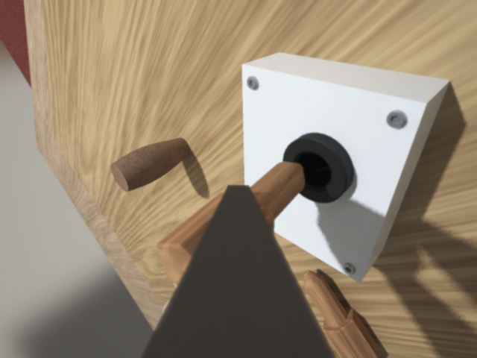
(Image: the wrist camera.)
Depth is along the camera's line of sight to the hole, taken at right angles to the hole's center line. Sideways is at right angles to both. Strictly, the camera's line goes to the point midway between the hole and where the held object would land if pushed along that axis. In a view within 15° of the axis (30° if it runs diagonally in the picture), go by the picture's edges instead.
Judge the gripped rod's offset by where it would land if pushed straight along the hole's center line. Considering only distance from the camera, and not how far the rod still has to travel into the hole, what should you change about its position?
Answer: Move it closer to the camera
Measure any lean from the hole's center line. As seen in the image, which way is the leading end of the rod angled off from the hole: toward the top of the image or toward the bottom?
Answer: top
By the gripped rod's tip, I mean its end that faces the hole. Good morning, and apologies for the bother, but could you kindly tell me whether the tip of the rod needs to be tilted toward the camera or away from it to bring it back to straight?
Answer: Toward
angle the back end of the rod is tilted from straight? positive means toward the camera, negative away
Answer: +4°
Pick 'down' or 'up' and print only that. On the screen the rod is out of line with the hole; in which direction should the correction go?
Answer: down
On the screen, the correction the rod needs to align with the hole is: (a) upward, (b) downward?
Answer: (b) downward
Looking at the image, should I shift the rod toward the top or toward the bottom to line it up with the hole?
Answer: Shift it toward the bottom of the image.
